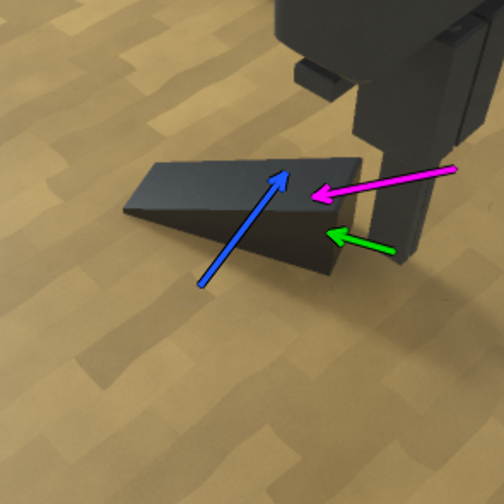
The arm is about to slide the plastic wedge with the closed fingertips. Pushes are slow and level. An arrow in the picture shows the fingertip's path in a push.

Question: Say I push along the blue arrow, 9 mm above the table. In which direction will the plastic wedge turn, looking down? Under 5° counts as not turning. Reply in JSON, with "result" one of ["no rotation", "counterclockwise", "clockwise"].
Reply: {"result": "clockwise"}
